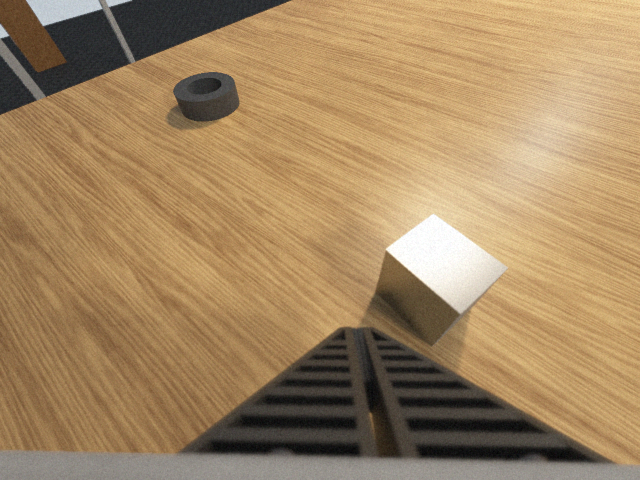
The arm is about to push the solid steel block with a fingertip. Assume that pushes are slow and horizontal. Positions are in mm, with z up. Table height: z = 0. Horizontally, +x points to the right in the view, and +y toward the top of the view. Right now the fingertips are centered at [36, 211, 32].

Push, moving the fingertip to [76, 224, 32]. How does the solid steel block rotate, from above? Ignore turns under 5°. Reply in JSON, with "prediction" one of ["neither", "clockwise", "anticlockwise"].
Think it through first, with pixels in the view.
The push goes from [356, 339] to [449, 307].
In the view, it goes mostly right.
The center of mass is at [432, 281]. Projected to the push's height, it's at [439, 269].
The push's line passes below the center of mass.
Pushing right, below the center of mass, turns it counterclockwise.
Answer: {"prediction": "anticlockwise"}

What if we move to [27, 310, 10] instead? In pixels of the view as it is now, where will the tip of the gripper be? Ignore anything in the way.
[329, 199]
